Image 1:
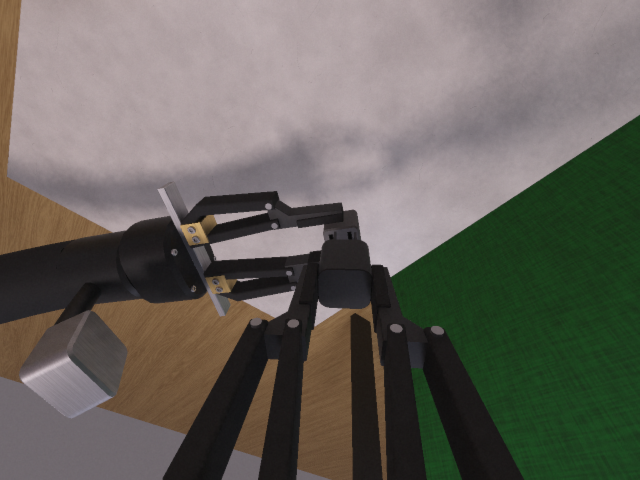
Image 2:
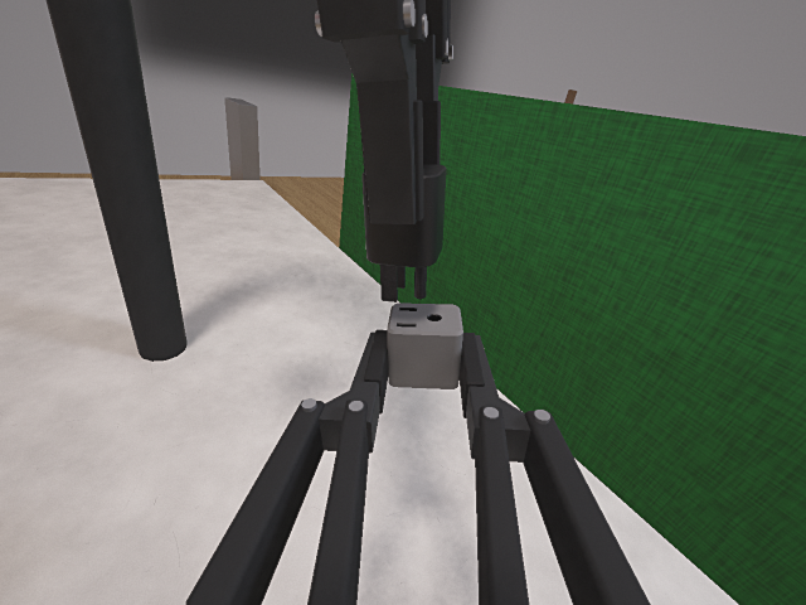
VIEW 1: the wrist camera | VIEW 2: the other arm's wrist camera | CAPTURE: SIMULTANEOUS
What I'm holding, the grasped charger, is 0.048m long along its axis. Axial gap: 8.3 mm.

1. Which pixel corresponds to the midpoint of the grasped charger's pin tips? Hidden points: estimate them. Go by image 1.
(344,242)
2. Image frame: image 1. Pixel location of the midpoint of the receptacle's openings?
(341,244)
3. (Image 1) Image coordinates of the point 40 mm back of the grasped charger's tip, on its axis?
(344,280)
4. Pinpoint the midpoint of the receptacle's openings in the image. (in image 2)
(419,317)
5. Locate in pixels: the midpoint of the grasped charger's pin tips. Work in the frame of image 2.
(406,295)
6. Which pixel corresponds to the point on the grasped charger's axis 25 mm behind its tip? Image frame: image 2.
(405,235)
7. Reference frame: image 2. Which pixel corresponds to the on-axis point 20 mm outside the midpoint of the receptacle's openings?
(420,271)
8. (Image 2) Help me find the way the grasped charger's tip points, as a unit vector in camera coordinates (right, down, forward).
[0.01, 0.88, 0.48]
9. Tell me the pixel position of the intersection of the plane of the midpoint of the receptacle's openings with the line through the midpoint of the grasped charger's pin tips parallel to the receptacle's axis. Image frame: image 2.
(406,313)
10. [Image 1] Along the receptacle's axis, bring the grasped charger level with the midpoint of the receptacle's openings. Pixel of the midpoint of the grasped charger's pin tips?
(344,236)
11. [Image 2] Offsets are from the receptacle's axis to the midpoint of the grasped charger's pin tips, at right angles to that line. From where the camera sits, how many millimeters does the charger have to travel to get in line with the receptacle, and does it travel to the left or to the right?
6 mm, to the right
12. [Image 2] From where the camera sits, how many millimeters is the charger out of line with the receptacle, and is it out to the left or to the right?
6 mm, to the left
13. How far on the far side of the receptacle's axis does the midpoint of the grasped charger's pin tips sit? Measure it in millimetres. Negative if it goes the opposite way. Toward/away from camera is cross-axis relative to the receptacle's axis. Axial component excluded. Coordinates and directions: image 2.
3
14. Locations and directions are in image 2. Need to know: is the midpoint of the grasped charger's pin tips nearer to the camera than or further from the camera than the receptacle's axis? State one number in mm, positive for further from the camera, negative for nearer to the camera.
3
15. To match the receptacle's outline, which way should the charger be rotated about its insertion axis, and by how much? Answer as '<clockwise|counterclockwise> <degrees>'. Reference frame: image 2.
counterclockwise 10
